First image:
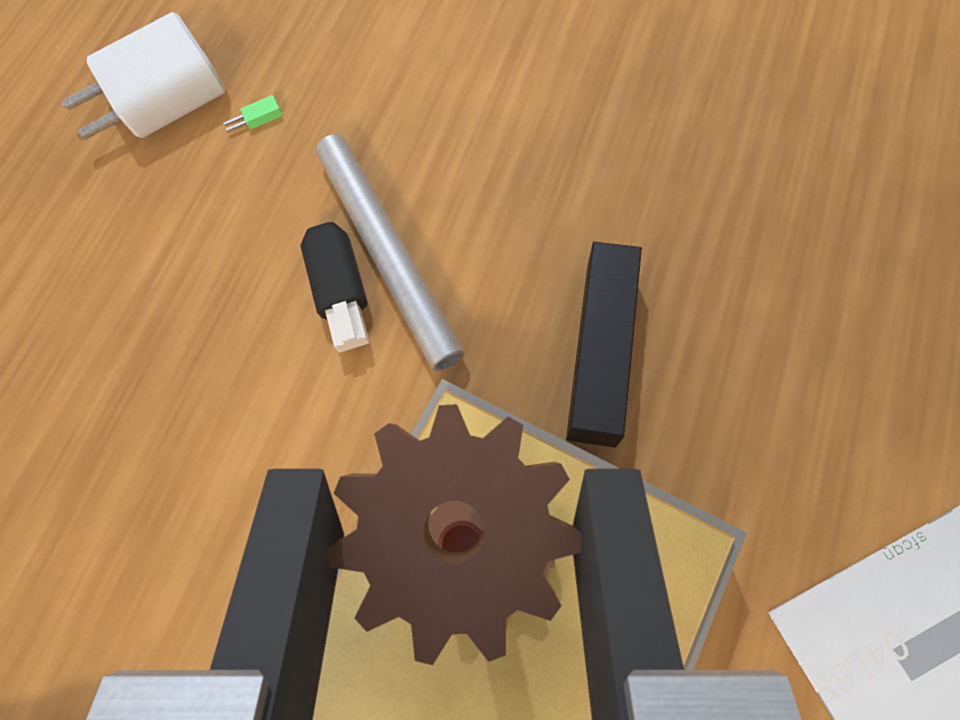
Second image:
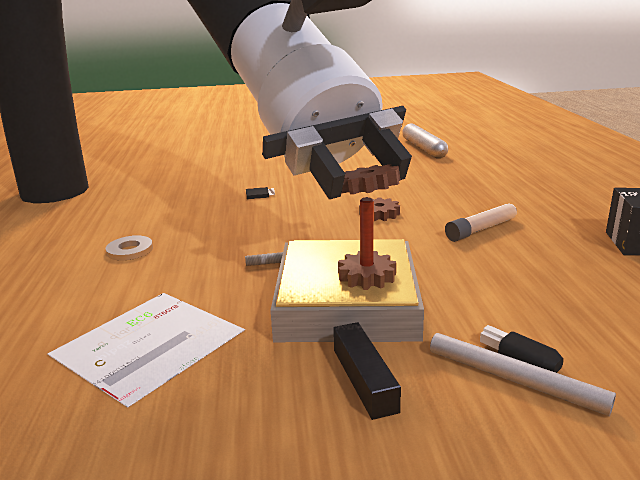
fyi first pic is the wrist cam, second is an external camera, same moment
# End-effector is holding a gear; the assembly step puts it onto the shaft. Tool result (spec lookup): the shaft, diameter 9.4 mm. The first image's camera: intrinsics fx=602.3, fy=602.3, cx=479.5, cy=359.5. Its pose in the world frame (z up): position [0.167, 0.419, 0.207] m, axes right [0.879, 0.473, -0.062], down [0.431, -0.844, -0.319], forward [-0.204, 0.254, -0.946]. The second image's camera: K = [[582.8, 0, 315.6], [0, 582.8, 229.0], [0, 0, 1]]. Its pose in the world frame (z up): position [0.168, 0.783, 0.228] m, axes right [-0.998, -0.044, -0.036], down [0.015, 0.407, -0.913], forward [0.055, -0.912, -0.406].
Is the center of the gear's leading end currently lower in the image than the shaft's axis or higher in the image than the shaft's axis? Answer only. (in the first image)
higher
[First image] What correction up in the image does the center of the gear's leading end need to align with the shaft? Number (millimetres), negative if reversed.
-3
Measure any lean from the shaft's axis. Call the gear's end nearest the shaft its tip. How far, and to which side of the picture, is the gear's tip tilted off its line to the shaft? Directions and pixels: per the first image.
4° to the left
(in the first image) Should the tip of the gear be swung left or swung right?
It should be swung right.
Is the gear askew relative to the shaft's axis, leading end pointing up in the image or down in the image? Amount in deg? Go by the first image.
11° up
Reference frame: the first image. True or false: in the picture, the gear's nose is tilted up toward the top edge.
True
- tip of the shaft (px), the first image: [461, 545]
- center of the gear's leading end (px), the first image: [456, 523]
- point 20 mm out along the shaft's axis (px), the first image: [449, 541]
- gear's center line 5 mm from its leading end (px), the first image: [455, 527]
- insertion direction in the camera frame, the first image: [0.06, 0.32, 0.95]
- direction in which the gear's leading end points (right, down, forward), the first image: [0.00, 0.13, 0.99]
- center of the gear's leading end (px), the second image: [369, 186]
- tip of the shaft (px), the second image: [366, 199]
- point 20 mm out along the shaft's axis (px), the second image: [366, 170]
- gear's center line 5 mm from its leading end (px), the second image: [368, 178]
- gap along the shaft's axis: 10 mm
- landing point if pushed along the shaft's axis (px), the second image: [369, 200]
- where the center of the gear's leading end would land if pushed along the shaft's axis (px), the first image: [461, 527]
